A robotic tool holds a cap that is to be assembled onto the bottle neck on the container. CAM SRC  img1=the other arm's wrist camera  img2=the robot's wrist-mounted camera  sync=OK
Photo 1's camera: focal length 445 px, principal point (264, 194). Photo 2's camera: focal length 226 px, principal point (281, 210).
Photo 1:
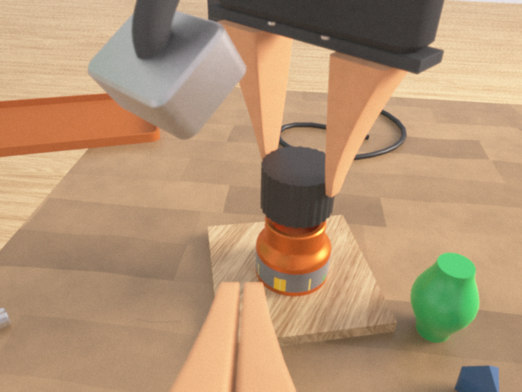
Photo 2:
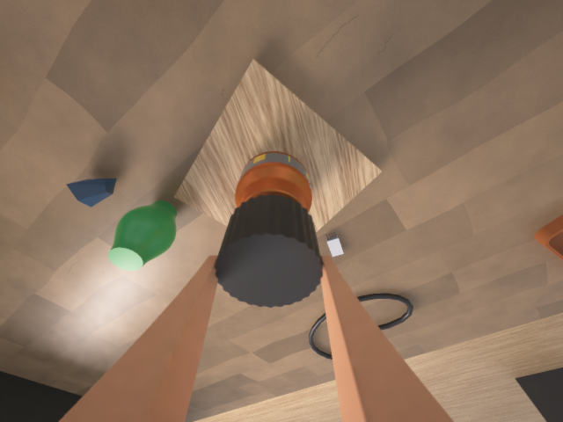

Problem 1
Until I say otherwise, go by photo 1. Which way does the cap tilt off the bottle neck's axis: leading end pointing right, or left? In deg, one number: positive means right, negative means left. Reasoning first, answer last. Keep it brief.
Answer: Leading end at (296, 205)
30 mm back along its center line: (299, 165)
If it were straight, that would be at (299, 165)
The difference has a component of 0.0 px left
At about 1.65 px/mm, that's 0.0 / 1.65 = 0.0 mm
Its back end leans asin(0.0 / 30) = 0° that way
=> 0
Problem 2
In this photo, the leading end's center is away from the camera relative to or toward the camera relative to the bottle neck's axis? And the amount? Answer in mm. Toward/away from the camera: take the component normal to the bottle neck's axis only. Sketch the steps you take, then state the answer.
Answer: Photo 1: leading end at (296, 205), bottle neck at (295, 218)
Photo 2: leading end at (271, 231), bottle neck at (272, 220)
Let g be the gap along the axis, d the offset away from photo 1's camera, and s the offset to the right in photo 1
s ≈ -0.2 mm
In photo 1 it looks 8.3 mm out along the axis: 0.79 g + 0.61 d = 8.3
In photo 2 it looks -0.2 mm across the axis (right is positive): 0.66 d - 0.75 s = -0.2
Solving: g = 10.9 mm, d = -0.5 mm
=> 0.5 mm toward
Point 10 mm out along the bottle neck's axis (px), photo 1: (296, 206)
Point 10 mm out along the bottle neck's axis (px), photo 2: (271, 230)
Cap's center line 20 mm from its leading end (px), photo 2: (270, 257)
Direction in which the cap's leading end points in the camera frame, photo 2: [0.00, -0.55, 0.83]
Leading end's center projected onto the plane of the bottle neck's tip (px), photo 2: (272, 219)
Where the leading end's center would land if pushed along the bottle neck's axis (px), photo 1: (295, 218)
